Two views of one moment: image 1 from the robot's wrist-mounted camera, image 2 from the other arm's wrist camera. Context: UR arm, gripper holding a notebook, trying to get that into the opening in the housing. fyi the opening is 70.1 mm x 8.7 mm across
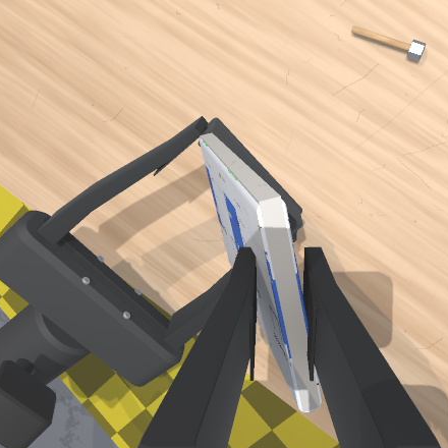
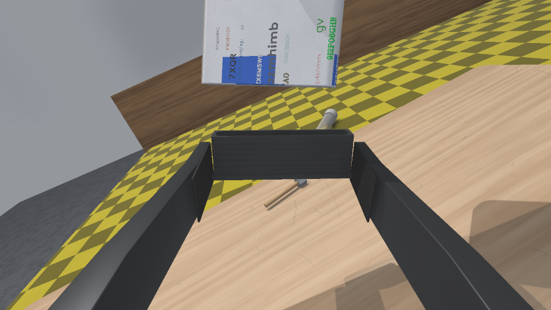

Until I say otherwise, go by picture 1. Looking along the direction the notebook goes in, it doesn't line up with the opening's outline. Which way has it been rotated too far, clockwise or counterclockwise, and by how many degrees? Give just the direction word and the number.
clockwise 31
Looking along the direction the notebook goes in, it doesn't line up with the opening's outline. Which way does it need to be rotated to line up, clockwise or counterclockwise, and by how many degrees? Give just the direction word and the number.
counterclockwise 31
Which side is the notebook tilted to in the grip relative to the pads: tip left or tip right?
left
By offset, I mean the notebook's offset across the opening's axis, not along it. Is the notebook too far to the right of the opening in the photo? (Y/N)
N
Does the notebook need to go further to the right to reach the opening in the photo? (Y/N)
Y
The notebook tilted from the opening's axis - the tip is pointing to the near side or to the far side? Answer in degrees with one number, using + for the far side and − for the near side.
+7
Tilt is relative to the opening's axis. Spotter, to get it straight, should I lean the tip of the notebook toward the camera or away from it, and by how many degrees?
Toward the camera, 7°
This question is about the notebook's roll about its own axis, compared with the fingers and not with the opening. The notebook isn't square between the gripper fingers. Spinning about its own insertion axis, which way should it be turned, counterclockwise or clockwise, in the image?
clockwise
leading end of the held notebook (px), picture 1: (222, 203)
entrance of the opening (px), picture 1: (252, 186)
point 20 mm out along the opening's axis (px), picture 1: (252, 198)
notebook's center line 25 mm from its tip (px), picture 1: (231, 217)
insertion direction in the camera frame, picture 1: [-0.03, -0.45, 0.89]
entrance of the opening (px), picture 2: (282, 132)
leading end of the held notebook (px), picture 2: (262, 85)
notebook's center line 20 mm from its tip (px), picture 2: (265, 40)
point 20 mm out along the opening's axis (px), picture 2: (282, 94)
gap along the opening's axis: 26.1 mm
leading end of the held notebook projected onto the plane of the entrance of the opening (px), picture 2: (263, 139)
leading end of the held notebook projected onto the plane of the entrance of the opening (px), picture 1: (225, 186)
